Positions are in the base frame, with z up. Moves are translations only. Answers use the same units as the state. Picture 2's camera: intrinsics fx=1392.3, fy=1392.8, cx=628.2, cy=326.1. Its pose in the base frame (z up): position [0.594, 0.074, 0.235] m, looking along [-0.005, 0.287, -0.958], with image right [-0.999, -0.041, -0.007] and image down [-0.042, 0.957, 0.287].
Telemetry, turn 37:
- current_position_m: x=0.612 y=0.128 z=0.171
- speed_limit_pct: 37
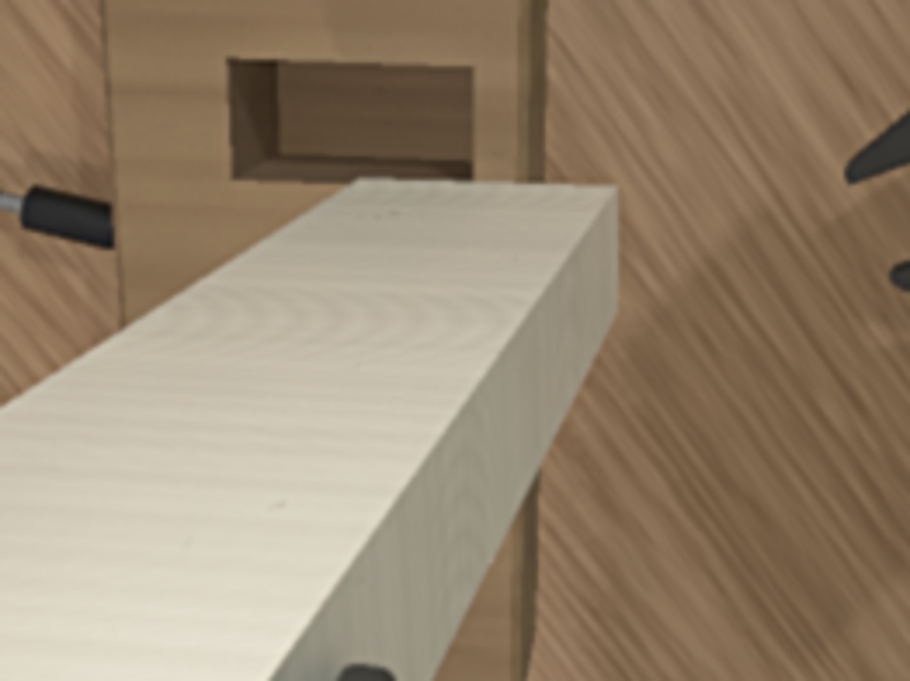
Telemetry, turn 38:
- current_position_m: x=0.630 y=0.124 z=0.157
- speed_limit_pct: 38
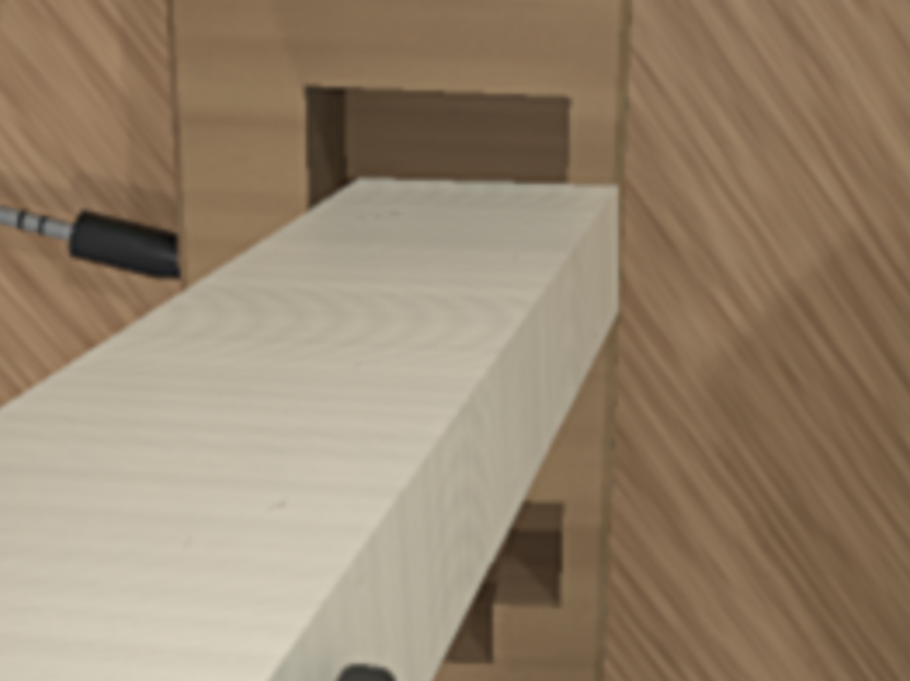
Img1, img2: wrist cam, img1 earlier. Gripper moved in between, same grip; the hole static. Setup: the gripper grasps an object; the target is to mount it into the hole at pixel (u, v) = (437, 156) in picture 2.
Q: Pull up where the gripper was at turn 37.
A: x=0.612 y=0.128 z=0.171

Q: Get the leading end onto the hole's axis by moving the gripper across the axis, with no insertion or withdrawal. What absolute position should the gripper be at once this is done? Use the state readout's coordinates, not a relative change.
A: x=0.638 y=0.113 z=0.157
